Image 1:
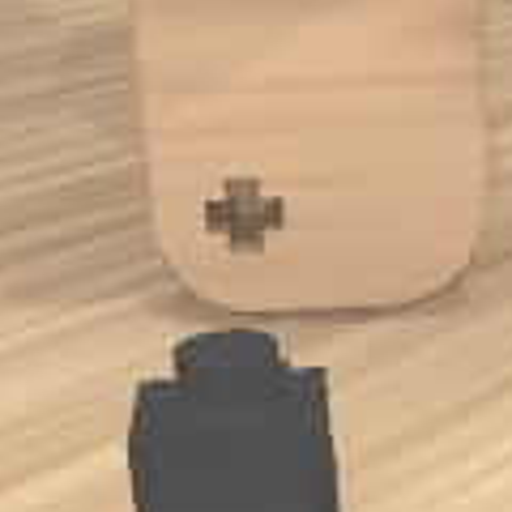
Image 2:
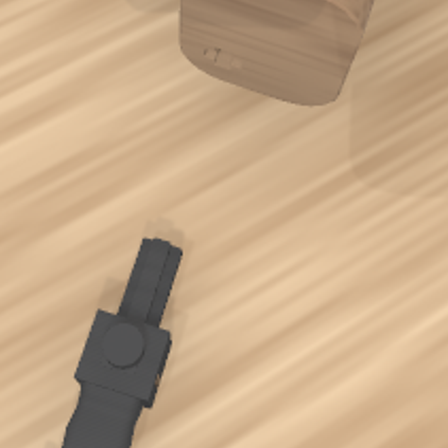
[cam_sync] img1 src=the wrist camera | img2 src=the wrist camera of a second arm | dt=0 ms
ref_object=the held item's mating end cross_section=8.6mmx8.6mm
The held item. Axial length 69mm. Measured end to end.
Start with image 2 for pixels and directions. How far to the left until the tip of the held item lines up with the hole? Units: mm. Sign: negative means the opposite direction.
2.5

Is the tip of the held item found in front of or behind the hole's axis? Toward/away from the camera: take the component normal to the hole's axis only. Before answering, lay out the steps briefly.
Image 2: leading end at (163,245), hole at (223,59)
Image 1: leading end at (243,383), hole at (244,215)
Let g be the gap along the axis, d the offset away from image 2's camera, and s the offset to the right in image 2
s ≈ 2.5 mm
In image 2 it looks 41.3 mm out along the axis: 0.9 g + 0.43 d = 41.3
In image 1 it looks 14.7 mm out along the axis: 0.26 g + 0.95 d - 0.16 s = 14.7
Solving: g = 44.1 mm, d = 3.8 mm
Answer: behind

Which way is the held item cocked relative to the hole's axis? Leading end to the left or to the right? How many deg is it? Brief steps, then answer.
Leading end at (163,245)
30 mm back along its center line: (115,387)
If it were straight, that would be at (109,385)
The difference has a component of 6.5 px to the right
At about 5.08 px/mm, that's 6.5 / 5.08 = 1.3 mm
Its tail end leans asin(1.3 / 30) = 2° that way, so its leading end points to the left
Answer: 2° left

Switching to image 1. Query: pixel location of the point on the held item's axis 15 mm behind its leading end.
(241,445)

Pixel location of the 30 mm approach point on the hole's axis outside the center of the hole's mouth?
(227,295)

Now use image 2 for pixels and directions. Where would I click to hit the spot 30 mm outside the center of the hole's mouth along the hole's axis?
(177,176)

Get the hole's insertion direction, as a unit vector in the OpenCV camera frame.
[0.32, -0.84, 0.43]

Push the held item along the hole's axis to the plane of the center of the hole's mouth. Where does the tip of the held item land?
(230,69)

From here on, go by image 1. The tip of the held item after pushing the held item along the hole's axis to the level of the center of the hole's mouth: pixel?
(264,249)

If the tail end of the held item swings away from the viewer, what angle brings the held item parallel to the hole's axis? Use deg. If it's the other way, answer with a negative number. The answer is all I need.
1

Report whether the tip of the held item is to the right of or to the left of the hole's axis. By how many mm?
3.0 mm right

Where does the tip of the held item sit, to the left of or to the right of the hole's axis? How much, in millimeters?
3.0 mm right
